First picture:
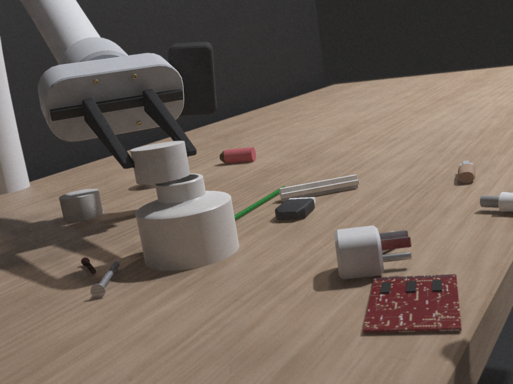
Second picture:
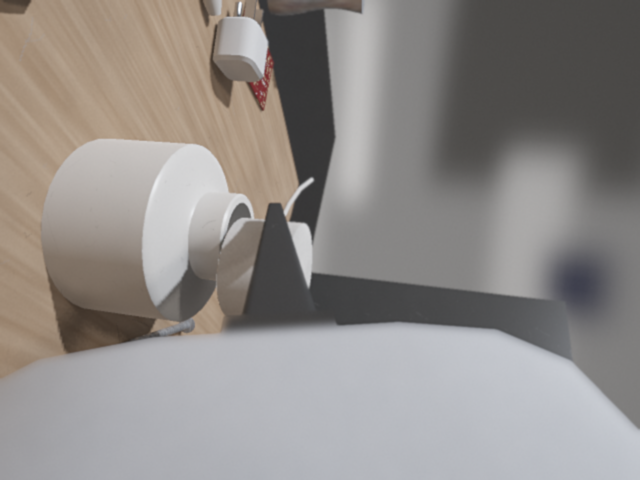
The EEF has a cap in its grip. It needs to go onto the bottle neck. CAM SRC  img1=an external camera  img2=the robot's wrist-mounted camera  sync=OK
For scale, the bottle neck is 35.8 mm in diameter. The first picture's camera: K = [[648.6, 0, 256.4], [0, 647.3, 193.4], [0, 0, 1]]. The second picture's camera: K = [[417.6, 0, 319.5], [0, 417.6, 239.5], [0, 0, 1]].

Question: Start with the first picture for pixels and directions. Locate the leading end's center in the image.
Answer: (163, 178)
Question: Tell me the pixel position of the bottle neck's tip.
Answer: (179, 179)
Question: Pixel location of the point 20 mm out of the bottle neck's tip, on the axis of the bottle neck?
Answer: (174, 152)
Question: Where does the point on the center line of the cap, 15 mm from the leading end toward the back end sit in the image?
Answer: (159, 158)
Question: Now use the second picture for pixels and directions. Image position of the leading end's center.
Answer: (239, 268)
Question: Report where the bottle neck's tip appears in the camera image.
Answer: (239, 238)
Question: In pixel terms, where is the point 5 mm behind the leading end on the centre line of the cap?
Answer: (251, 269)
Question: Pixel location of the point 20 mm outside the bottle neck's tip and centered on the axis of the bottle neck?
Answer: (287, 243)
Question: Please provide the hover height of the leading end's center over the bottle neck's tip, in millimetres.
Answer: 2
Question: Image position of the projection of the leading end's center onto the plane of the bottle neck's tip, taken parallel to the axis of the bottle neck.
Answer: (235, 267)
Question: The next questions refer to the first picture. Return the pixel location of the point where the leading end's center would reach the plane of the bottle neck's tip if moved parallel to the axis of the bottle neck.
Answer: (163, 180)
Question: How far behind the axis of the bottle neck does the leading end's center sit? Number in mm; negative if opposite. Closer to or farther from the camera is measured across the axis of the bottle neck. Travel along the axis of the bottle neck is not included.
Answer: 4
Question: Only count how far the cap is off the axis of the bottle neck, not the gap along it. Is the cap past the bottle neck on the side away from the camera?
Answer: Yes
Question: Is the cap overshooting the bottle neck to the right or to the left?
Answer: left
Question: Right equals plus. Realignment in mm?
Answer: 11 mm
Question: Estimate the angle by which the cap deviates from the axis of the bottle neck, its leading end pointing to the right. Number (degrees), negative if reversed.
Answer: 0
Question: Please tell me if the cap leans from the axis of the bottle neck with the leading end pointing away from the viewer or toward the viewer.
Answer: toward
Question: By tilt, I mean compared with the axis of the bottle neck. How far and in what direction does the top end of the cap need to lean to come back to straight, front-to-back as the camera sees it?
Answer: 2° toward the camera
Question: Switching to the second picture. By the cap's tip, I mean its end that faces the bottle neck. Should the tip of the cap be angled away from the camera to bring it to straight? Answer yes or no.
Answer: no
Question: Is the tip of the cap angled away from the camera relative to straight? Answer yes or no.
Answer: yes
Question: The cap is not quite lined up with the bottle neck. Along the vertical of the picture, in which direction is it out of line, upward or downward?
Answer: Downward
